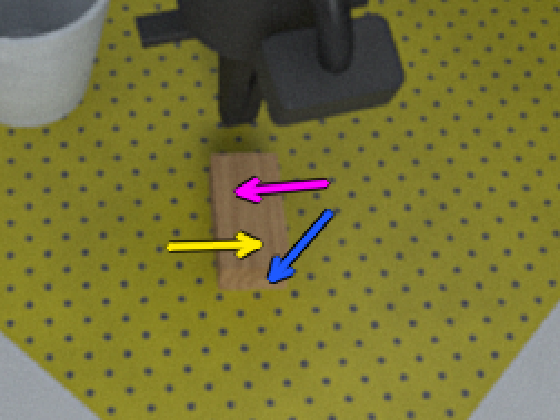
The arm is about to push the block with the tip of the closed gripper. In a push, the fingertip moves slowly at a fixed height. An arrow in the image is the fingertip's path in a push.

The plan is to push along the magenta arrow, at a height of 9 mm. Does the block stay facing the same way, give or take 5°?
No
